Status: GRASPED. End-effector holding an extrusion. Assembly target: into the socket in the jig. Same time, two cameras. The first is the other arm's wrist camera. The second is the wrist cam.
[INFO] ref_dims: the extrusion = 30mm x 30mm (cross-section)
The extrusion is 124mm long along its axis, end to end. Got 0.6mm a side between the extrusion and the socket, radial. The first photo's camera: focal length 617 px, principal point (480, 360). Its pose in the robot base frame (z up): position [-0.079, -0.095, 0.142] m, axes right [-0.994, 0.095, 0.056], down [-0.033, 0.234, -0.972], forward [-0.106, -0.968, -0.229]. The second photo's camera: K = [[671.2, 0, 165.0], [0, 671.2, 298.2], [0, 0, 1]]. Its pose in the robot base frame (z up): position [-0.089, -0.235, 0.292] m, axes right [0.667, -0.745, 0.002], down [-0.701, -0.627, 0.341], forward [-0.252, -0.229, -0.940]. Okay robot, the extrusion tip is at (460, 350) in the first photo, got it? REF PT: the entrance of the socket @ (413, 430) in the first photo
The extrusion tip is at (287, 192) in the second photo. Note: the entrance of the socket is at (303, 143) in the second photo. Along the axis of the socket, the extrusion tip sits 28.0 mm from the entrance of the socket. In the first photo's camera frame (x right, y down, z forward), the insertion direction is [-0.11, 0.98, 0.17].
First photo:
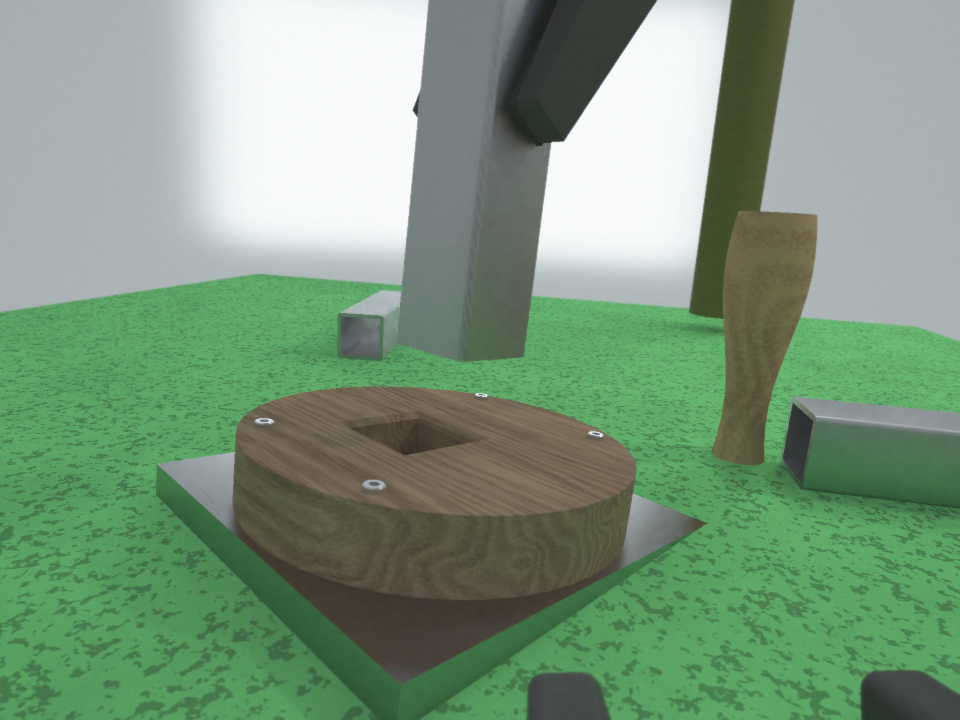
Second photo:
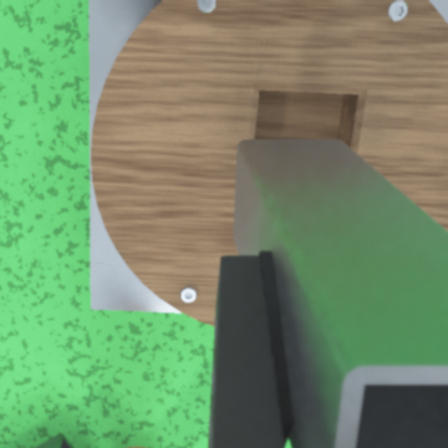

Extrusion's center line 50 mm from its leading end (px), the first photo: (478, 187)
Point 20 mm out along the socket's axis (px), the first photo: (419, 370)
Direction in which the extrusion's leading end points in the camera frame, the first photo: [-0.11, 0.98, 0.17]
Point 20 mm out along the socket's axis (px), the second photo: (316, 158)
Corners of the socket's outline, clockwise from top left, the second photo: (260, 91), (360, 95), (345, 193), (250, 189)
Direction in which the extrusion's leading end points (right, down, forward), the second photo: [0.00, -0.42, 0.91]
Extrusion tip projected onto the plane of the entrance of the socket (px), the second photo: (273, 168)
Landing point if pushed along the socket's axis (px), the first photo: (451, 434)
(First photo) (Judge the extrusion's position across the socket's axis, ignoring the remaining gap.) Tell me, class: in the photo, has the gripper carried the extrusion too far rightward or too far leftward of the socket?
It has carried it too far rightward.
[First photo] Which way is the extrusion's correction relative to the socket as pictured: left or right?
Left
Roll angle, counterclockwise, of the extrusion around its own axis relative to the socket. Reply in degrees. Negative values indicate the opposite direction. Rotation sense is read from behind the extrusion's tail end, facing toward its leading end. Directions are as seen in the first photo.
2.4
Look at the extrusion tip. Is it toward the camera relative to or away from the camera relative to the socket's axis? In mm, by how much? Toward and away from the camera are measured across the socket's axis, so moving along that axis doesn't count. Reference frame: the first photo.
Toward, 1 mm
